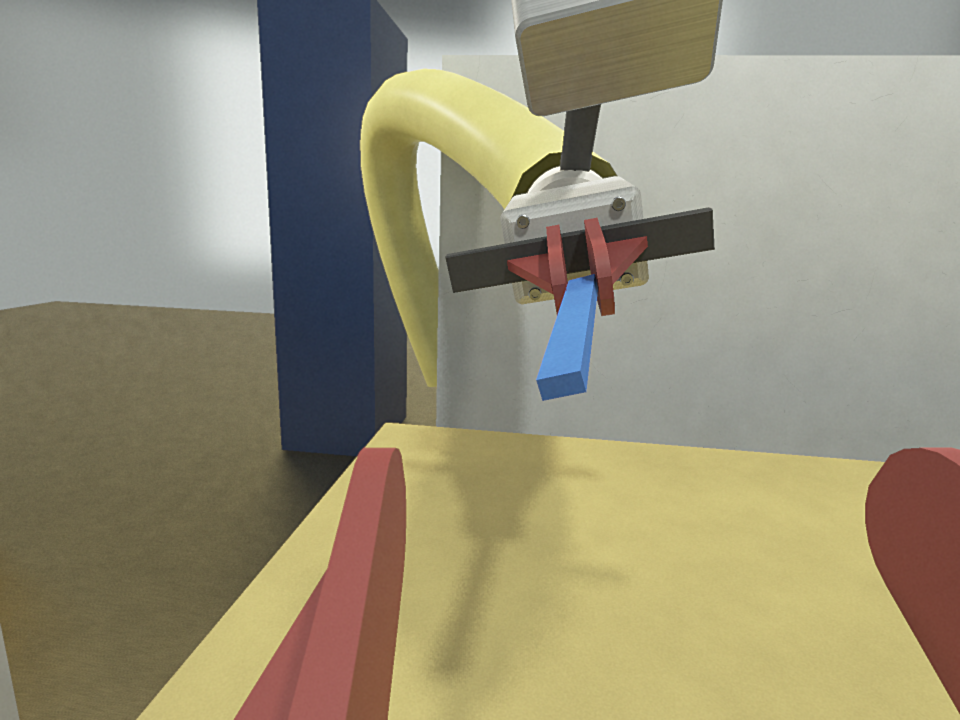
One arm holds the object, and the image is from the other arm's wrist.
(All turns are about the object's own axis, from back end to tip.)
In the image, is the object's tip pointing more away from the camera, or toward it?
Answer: toward
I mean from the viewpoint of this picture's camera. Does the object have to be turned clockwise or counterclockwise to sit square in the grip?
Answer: clockwise
